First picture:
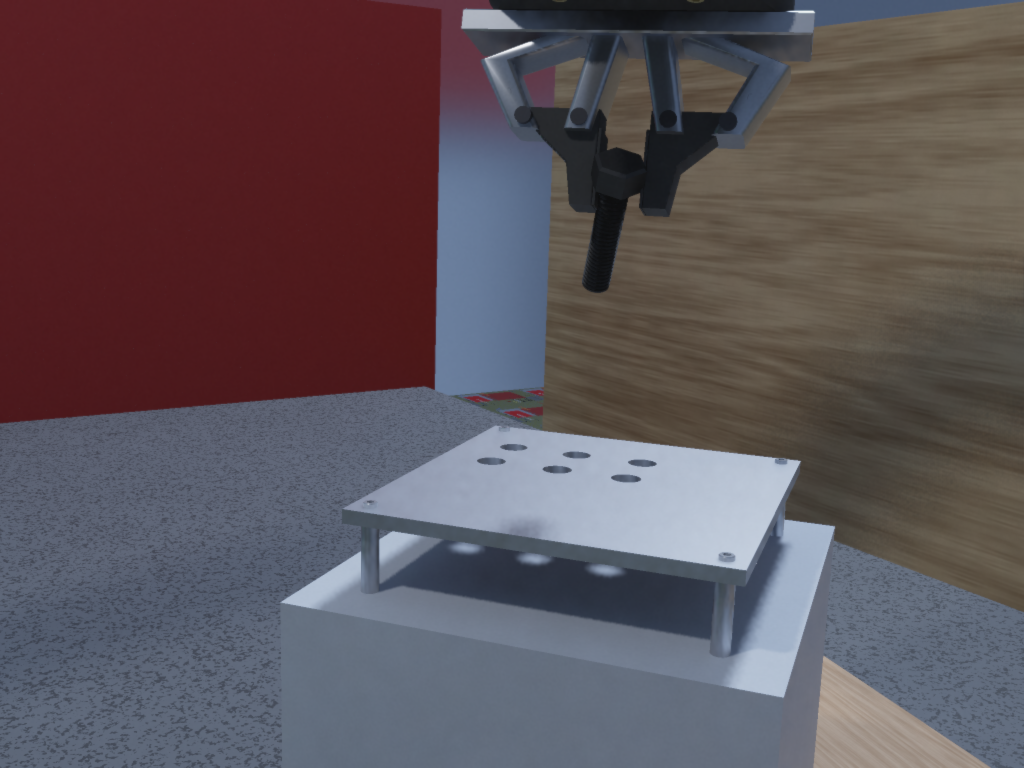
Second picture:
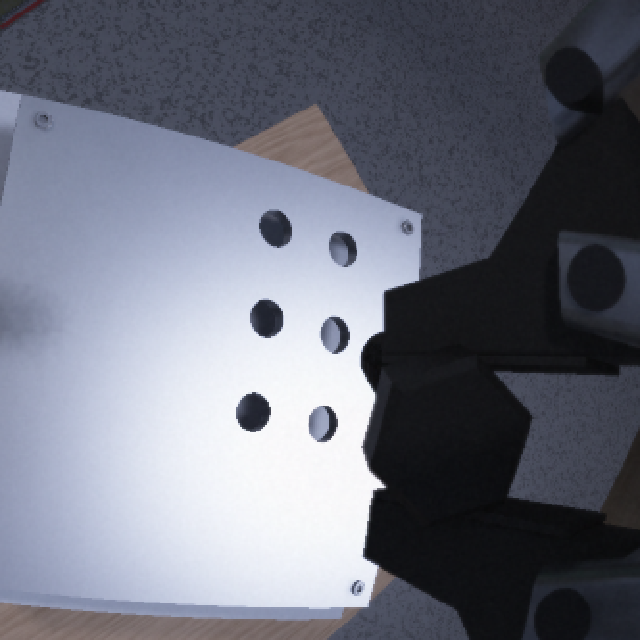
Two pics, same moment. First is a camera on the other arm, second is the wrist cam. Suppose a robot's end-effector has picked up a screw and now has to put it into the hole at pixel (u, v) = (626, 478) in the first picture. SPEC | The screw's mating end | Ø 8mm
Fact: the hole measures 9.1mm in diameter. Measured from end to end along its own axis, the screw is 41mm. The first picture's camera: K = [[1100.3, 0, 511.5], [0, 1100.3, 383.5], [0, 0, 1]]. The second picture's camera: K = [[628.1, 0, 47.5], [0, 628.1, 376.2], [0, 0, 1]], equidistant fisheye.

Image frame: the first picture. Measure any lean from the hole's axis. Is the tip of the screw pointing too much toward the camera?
No
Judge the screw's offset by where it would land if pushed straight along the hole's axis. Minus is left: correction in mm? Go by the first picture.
11.5 mm
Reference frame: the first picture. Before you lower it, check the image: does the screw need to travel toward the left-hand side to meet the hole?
No
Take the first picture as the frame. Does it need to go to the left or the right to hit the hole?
right
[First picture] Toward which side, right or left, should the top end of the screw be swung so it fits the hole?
left
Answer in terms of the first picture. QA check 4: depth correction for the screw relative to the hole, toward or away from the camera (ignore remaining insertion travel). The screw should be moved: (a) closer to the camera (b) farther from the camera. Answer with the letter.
b
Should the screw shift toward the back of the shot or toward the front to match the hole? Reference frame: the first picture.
Toward the back
